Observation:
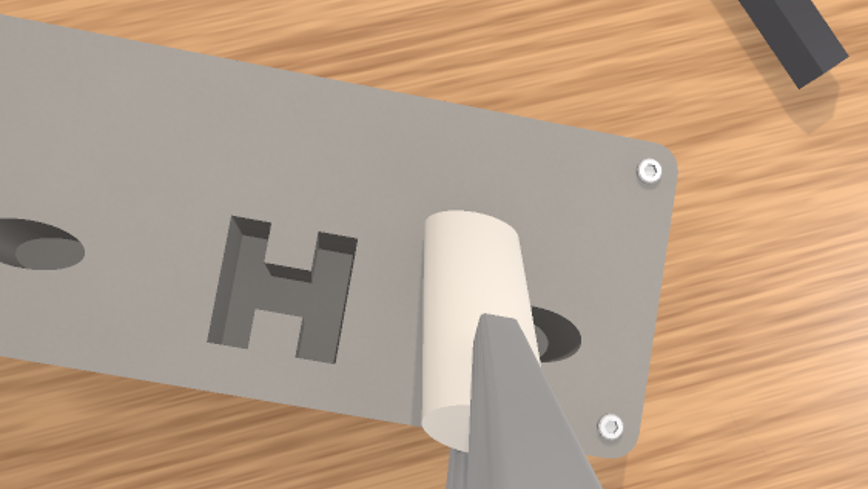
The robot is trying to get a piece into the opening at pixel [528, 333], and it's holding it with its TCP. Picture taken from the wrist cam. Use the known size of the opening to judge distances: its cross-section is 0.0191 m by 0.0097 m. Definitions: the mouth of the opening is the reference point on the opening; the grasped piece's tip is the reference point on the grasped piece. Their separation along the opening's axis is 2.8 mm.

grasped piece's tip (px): (471, 231)
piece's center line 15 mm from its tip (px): (474, 270)
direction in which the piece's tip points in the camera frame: [0.00, -0.45, 0.89]
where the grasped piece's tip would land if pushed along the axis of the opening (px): (469, 233)
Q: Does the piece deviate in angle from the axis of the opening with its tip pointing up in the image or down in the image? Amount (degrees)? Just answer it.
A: 32 deg up
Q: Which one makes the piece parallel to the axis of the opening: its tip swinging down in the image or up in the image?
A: down
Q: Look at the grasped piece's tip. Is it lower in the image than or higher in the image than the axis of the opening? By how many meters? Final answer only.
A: 0.0175 m higher
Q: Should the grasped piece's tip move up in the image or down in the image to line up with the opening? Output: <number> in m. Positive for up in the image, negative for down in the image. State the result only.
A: -0.0175
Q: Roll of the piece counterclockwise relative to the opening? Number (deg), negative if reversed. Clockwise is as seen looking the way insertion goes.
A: 0
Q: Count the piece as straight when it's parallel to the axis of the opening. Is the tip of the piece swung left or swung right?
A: It's swung right.
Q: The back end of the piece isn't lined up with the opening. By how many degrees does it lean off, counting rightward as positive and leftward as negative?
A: -5°
